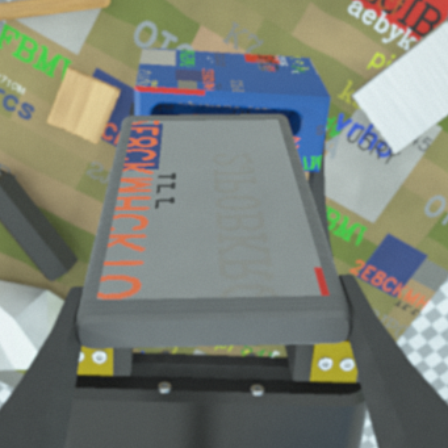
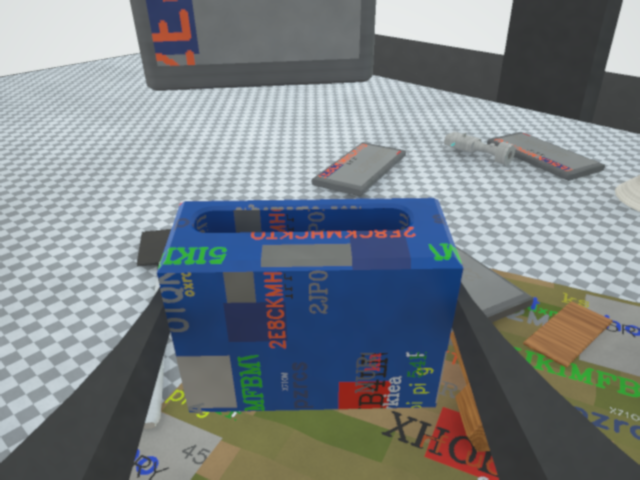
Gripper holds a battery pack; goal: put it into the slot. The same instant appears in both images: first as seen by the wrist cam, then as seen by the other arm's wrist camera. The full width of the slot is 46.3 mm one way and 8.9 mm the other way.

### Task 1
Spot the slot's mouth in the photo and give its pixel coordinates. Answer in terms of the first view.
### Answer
(226, 121)
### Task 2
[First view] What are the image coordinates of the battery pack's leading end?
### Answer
(205, 125)
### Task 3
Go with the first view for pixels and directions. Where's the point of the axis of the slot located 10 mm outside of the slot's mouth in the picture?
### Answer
(228, 133)
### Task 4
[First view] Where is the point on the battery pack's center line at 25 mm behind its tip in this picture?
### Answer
(207, 163)
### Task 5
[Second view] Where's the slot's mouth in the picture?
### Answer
(302, 217)
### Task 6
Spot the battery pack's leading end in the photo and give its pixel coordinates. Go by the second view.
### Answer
(261, 82)
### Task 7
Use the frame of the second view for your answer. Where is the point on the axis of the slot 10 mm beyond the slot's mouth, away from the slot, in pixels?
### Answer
(301, 176)
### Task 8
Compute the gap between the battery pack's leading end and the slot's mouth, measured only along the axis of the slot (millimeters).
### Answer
26.8
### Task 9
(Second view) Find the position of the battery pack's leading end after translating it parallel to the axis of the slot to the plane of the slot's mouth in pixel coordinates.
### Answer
(269, 197)
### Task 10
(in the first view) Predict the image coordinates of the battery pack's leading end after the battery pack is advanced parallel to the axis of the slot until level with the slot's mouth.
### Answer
(203, 93)
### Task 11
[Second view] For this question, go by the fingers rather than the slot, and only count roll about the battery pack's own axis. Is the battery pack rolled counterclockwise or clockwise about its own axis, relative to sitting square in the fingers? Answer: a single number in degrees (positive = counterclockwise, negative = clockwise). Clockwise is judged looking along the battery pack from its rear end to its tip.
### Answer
-1.9
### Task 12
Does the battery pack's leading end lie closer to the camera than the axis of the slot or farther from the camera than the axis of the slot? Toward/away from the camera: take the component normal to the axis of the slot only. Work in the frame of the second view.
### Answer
Farther
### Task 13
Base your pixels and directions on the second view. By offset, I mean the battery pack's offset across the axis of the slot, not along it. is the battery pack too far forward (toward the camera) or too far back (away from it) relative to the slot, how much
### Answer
too far back, 8.7 mm
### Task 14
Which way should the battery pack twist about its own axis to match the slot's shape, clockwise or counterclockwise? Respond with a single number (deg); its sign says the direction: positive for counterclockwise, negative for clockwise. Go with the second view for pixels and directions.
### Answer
-4.1
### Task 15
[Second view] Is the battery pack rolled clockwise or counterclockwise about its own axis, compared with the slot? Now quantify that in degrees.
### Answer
4.1° counterclockwise
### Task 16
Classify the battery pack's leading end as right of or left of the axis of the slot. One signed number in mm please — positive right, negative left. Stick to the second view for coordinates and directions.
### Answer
-7.1
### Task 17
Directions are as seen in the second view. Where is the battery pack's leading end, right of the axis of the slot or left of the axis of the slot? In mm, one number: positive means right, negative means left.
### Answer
-7.1
